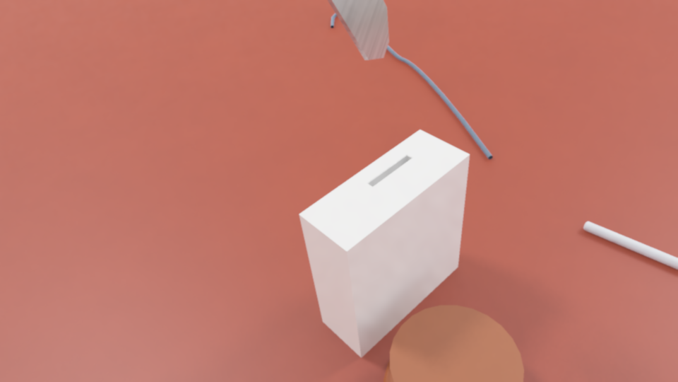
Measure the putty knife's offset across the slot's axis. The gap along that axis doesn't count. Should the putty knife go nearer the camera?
Yes
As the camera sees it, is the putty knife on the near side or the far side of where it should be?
the far side
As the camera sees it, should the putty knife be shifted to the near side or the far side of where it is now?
the near side
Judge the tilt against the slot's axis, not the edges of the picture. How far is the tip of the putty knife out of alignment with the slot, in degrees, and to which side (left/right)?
20 degrees, right
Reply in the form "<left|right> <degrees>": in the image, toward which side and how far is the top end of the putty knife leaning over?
left 20
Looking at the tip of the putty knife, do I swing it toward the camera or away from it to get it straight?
Toward
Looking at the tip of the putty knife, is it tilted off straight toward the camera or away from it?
Away
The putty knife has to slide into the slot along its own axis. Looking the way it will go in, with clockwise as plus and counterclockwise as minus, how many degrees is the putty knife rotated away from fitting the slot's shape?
-23°
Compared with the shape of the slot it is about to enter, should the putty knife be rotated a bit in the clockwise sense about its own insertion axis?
Yes
